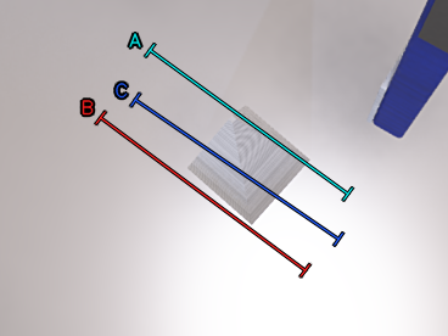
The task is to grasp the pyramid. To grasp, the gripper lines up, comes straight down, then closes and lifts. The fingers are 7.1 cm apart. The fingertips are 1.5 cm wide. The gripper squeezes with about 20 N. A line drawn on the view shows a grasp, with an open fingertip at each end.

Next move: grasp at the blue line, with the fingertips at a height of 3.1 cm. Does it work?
Yes
